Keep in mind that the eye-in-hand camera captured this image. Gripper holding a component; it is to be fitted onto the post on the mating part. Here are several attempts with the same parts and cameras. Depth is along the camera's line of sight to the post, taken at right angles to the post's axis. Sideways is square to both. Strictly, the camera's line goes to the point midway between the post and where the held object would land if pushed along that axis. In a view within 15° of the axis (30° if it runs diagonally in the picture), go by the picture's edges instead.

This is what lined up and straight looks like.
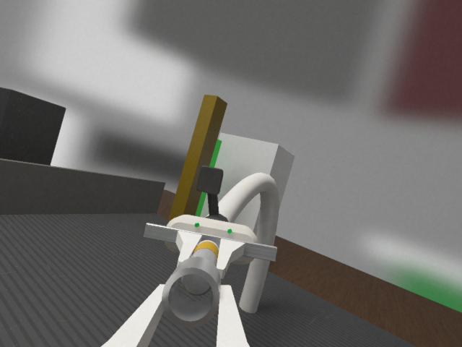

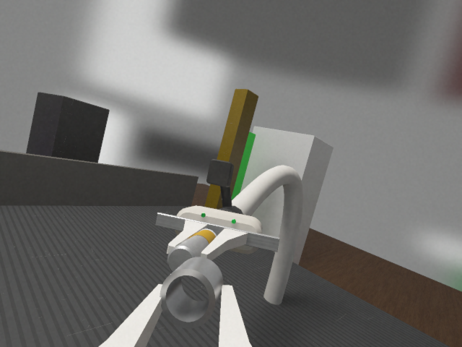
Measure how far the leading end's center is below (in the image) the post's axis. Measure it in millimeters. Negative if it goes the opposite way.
5.7
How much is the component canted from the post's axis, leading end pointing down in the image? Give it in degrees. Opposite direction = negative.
0
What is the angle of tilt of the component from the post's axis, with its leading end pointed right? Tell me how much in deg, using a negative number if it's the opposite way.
0
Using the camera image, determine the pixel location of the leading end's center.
[199, 281]

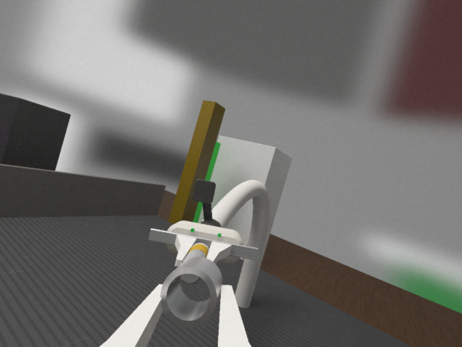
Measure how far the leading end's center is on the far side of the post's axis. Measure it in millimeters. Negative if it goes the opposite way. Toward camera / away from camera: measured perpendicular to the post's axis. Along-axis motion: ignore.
-16.5
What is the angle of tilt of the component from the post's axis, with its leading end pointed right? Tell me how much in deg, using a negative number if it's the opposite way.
6
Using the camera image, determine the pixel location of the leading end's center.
[198, 281]
